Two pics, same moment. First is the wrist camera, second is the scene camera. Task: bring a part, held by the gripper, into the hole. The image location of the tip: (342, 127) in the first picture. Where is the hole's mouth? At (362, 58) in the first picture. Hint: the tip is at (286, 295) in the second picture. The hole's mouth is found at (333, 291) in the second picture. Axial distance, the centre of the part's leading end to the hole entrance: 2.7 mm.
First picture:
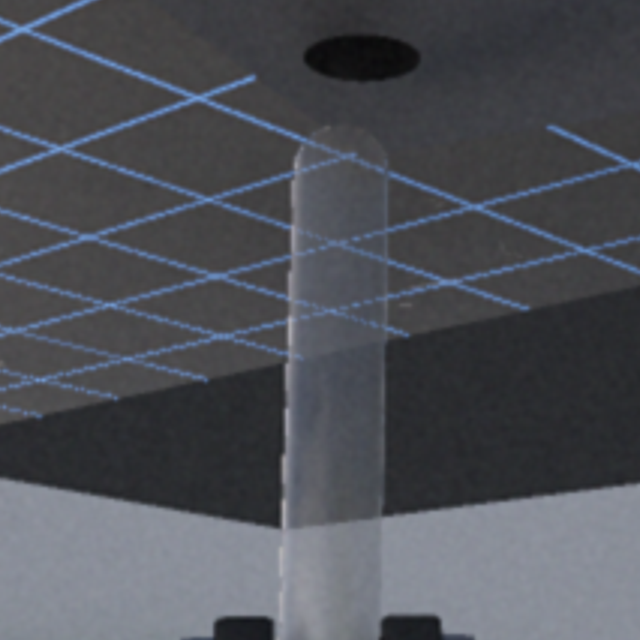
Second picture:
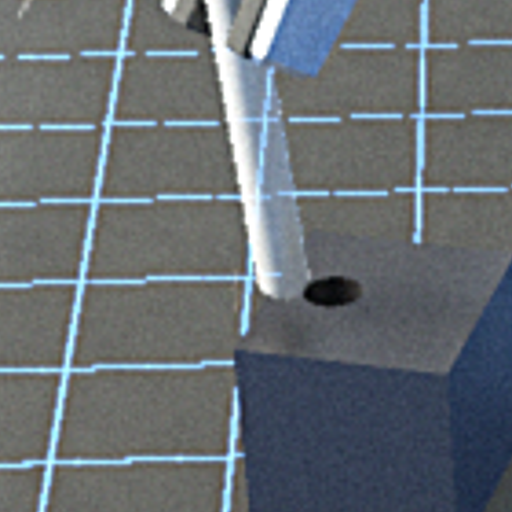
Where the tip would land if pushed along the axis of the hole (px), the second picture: (288, 309)
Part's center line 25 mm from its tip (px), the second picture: (263, 165)
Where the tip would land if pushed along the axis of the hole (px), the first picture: (342, 98)

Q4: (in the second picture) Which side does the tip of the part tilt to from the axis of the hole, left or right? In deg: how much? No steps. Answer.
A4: 4° right

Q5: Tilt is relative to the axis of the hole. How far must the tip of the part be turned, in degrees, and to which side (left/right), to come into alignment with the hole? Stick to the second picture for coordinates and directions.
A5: 4 degrees, left
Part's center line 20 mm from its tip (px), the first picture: (336, 351)

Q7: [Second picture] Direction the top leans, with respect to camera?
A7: Toward the camera.

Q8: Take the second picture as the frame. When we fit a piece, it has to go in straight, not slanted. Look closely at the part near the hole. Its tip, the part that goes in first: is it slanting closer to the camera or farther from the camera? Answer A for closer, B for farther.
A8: B
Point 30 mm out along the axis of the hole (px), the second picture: (319, 130)

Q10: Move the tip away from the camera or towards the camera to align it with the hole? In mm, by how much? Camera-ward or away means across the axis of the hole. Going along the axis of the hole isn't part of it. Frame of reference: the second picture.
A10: 5 mm away

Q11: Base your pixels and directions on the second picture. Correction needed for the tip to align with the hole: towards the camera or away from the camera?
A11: Away
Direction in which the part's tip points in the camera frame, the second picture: [0.05, 0.78, 0.63]
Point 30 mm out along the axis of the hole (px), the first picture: (357, 409)
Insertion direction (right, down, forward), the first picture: [0.02, -0.94, 0.35]
